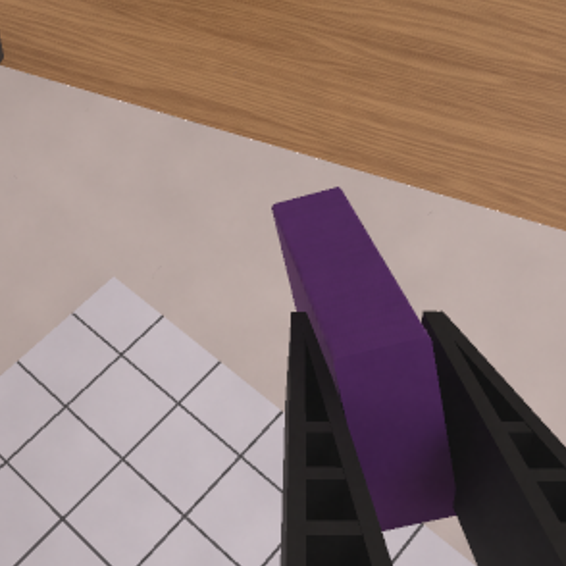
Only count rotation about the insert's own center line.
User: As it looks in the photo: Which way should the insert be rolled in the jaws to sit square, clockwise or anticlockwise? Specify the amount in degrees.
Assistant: clockwise, 15°
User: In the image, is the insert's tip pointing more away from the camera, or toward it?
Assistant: away
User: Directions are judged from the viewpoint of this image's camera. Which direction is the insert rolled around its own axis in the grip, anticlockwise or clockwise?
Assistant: anticlockwise
